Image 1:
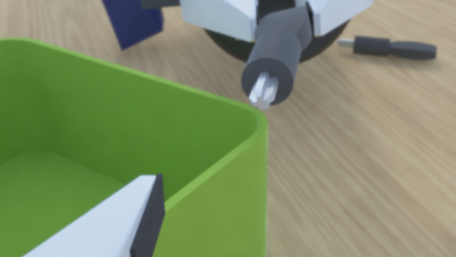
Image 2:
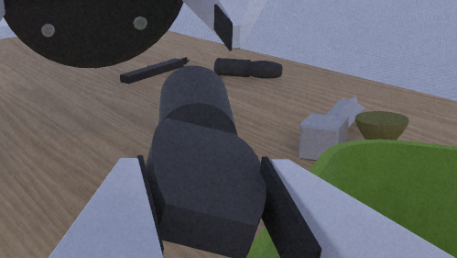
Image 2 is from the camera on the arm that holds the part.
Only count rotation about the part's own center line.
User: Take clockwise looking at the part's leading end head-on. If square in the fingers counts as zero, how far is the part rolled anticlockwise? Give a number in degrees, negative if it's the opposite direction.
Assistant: +11

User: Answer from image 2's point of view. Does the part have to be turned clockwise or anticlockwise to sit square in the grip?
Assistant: anticlockwise

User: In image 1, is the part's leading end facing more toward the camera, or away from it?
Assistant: toward

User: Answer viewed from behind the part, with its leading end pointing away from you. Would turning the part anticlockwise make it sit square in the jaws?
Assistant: yes
